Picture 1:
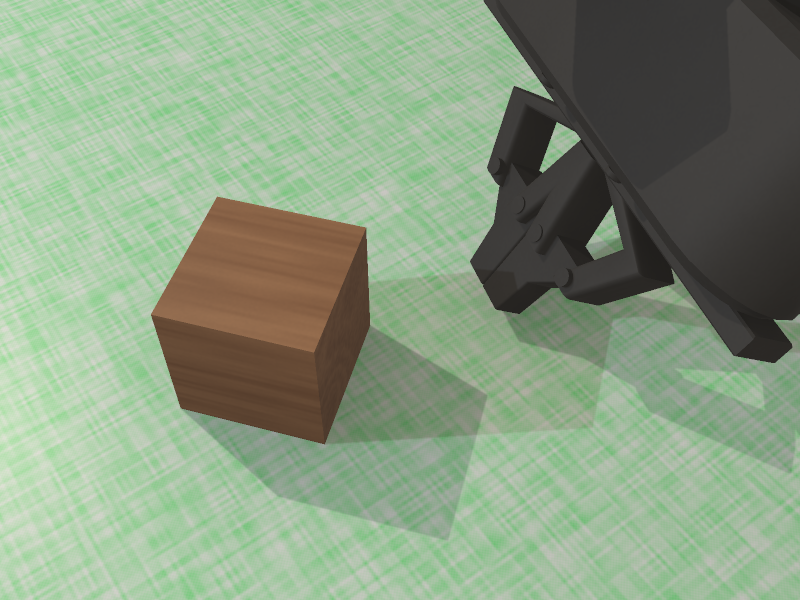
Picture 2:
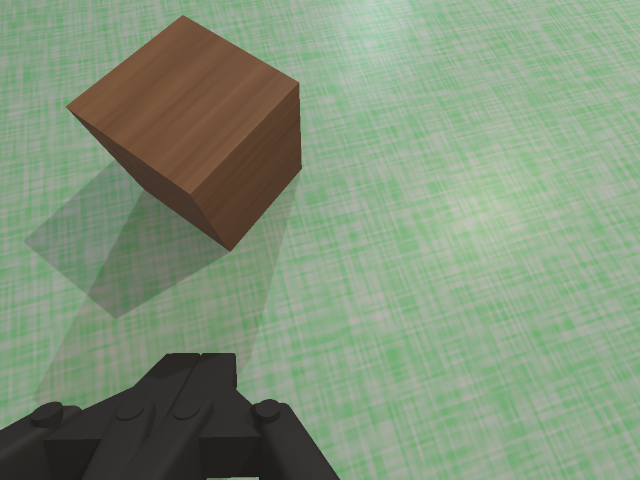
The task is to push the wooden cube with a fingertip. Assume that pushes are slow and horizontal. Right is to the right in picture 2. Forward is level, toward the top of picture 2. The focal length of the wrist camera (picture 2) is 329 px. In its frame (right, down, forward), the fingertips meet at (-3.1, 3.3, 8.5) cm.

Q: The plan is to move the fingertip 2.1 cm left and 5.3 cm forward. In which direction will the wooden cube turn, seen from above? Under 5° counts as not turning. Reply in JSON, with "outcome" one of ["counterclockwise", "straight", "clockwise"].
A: {"outcome": "clockwise"}

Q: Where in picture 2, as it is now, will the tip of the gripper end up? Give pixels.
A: (154, 186)

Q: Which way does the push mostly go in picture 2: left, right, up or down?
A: up

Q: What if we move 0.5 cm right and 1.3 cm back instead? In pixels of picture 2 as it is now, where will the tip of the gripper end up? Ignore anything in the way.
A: (216, 426)
